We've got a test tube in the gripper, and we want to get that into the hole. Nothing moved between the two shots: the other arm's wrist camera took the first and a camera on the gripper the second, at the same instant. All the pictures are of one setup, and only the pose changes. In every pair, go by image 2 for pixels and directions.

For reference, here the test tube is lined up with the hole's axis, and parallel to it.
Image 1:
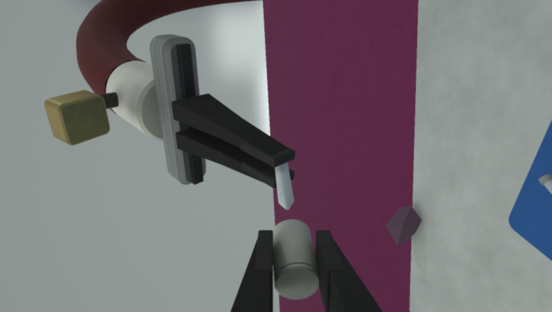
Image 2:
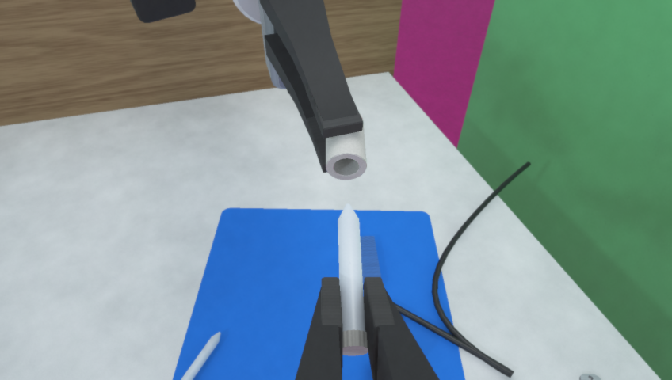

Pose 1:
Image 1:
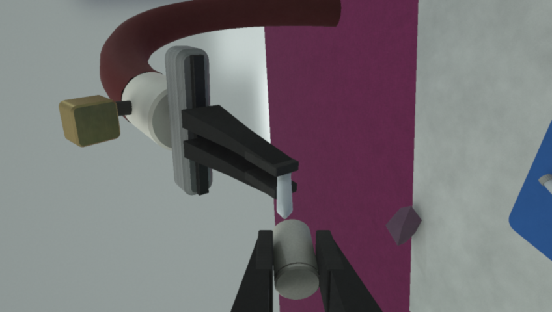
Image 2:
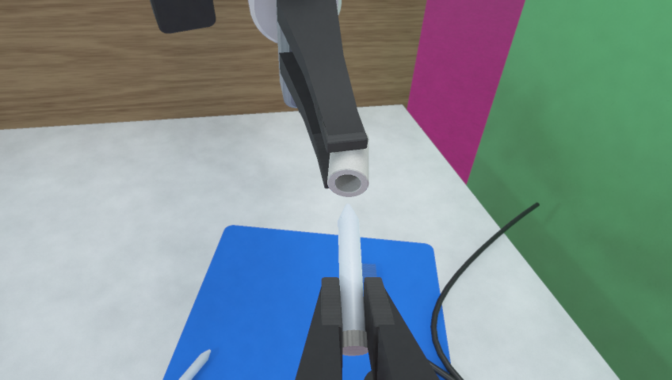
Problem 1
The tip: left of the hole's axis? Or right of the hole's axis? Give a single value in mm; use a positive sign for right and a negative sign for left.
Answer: 0.5

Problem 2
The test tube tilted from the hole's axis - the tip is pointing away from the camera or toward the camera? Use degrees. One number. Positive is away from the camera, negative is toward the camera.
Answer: -4.1

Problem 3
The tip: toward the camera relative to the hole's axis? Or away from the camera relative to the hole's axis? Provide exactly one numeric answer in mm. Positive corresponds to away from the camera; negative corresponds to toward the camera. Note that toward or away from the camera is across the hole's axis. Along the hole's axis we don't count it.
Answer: -1.8

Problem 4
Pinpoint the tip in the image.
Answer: [347, 205]

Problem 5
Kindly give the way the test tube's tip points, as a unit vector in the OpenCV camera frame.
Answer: [-0.01, -0.79, 0.61]

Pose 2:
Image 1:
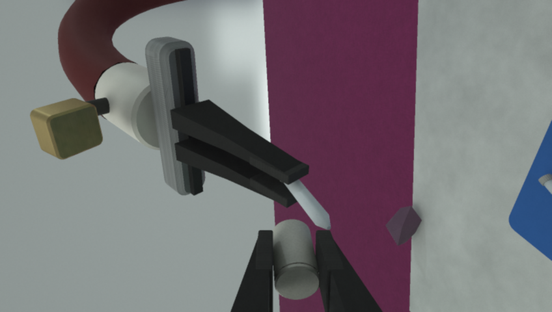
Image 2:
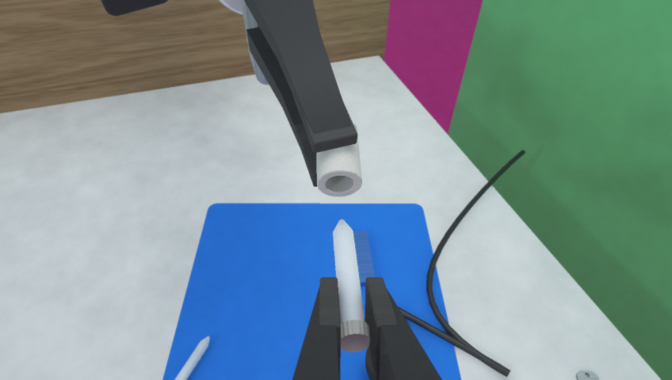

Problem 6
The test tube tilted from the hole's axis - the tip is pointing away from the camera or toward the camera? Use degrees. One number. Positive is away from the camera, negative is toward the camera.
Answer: 17.3

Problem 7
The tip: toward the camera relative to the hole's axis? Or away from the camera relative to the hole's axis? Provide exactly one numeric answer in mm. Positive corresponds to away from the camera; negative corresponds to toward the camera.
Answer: 19.6

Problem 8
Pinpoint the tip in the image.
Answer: [341, 221]

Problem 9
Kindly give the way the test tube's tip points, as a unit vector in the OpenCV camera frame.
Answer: [-0.06, -0.61, 0.79]

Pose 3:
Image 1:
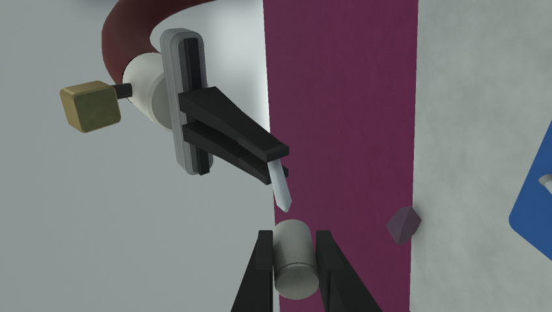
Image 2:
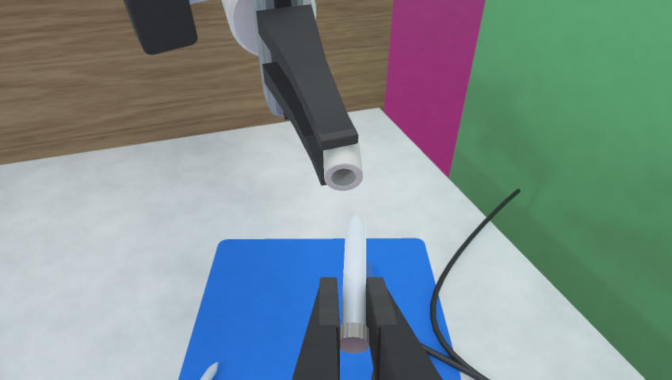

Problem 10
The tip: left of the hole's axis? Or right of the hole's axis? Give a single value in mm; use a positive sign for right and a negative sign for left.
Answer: 4.0

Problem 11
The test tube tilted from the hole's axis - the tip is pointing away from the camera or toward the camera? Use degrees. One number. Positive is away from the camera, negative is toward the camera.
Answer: 6.0

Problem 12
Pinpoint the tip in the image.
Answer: [356, 216]

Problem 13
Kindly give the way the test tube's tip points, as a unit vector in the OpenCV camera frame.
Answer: [0.06, -0.66, 0.75]
